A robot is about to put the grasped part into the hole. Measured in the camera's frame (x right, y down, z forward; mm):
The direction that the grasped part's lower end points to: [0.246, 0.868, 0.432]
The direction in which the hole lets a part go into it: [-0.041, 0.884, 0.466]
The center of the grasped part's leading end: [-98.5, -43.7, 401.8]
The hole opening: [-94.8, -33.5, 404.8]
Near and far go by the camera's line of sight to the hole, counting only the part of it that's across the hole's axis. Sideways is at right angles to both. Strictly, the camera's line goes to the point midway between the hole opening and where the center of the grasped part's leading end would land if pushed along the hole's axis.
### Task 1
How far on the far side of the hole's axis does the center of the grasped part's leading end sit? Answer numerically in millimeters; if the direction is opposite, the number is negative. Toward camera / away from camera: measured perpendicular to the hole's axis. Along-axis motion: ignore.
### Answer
+3
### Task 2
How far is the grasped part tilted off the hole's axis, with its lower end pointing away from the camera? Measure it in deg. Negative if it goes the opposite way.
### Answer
-5
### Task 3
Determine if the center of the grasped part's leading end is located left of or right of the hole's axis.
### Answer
Left
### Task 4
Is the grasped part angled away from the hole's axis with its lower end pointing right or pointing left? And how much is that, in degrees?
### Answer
16° right
